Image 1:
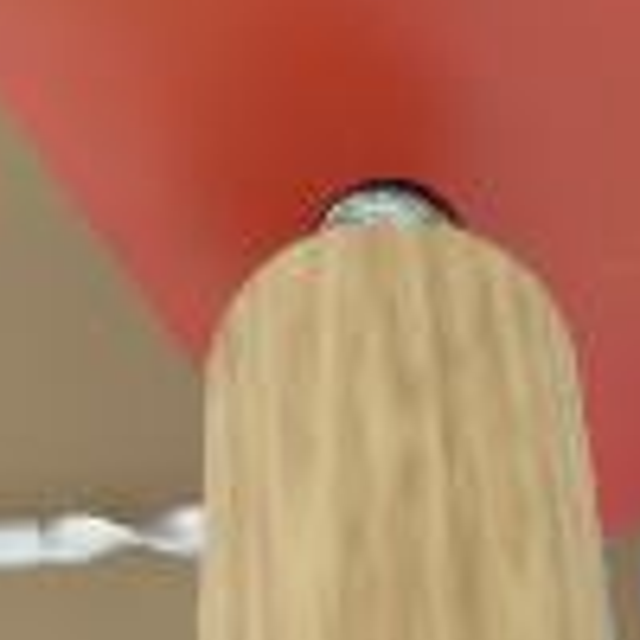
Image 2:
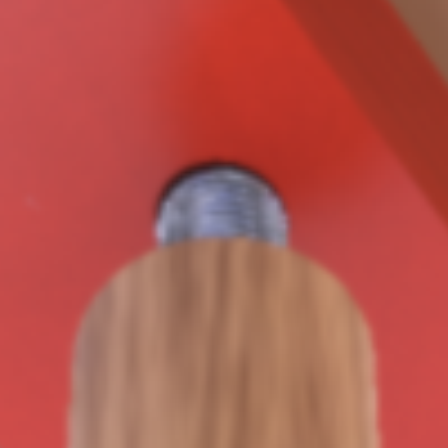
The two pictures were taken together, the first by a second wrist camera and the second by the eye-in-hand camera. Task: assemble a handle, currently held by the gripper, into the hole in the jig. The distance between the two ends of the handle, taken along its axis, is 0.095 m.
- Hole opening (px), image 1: [386, 255]
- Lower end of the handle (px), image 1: [384, 258]
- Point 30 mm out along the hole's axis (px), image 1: [459, 461]
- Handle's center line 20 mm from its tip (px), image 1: [391, 387]
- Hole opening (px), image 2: [221, 220]
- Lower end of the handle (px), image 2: [223, 224]
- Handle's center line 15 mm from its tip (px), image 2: [223, 327]
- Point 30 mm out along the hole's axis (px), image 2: [171, 438]
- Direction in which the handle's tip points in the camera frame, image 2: [0.00, -0.62, 0.79]
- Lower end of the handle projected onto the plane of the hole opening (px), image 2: [224, 221]
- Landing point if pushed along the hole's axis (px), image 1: [383, 254]
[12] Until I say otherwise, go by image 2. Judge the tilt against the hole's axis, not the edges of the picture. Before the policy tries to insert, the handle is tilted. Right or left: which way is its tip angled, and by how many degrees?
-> Left, 6 degrees
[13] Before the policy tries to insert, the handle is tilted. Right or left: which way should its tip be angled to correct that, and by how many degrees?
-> Right, 6 degrees
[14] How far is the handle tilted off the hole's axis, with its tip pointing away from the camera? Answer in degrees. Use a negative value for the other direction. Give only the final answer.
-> 1
